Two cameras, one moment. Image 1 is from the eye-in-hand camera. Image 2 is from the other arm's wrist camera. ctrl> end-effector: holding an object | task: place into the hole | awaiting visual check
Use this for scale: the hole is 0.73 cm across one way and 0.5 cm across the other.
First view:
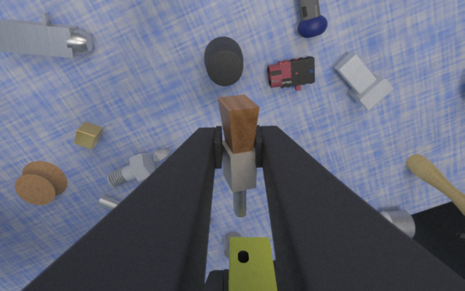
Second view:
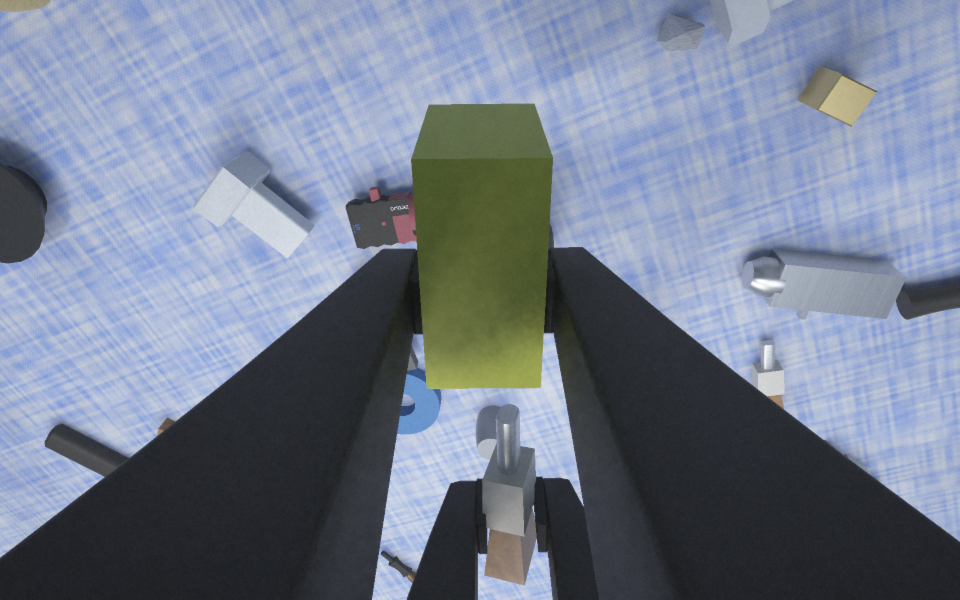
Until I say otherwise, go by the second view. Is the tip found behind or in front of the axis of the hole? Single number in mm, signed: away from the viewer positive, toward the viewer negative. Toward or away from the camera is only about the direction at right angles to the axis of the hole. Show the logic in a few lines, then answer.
The second view: tip at (507, 413), hole at (500, 327)
The first view: tip at (240, 212), hole at (243, 256)
Let g be the gap along the axis, d the offset away from the second view's camera, and s the offset to the right in the second view
s ≈ 1.8 mm
In the second view it looks 19.1 mm out along the axis: 0.84 g - 0.55 d = 19.1
In the first view it looks 17.2 mm out along the axis: 0.68 g + 0.73 d - 0.07 s = 17.2
Solving: g = 23.8 mm, d = 1.6 mm
Answer: 1.6

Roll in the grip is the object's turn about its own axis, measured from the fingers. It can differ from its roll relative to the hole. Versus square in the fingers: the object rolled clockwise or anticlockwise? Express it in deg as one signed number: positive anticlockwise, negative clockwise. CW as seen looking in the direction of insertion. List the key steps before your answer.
Across its tip, its midline runs from (497, 412) to (518, 415)
Square in the fingers, that would run from (497, 414) to (518, 413)
So it's rolled about 17° anticlockwise
Answer: 17

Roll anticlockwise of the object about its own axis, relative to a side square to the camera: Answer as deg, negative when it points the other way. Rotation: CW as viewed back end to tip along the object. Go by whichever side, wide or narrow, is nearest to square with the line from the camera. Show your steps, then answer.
Across its tip, its midline runs from (497, 412) to (518, 415)
Square to the camera, that would run from (497, 414) to (518, 413)
So it's rolled about 16° anticlockwise
Answer: 16

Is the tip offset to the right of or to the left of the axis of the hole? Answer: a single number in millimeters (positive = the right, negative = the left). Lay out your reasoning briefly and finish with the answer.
Tip at (507, 413), hole at (500, 327)
Gap along the axis ≈ 23.8 mm
Pushed straight in, it lands at (509, 323)
Its miss has a component of 9.1 px to the right
Scale that way ≈ 4.99 px/mm
Offset = 9.1 / 4.99 = 1.8 mm
Answer: 1.8

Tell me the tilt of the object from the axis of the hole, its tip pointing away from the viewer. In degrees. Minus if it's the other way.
0

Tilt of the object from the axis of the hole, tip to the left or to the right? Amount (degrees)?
2 deg left

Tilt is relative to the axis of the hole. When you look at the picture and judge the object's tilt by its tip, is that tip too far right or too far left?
The tip is too far left.

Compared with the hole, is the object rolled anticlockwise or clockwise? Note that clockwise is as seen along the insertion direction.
anticlockwise

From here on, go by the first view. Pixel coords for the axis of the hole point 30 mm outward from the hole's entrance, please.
(245, 202)

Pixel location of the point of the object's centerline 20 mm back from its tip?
(239, 171)

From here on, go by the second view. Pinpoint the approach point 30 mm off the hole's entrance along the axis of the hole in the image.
(499, 439)

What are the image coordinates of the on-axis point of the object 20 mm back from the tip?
(509, 478)

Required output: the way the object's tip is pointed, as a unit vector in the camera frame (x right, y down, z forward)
[-0.05, -0.86, -0.50]

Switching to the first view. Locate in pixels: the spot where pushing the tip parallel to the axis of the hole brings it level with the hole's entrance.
(239, 254)
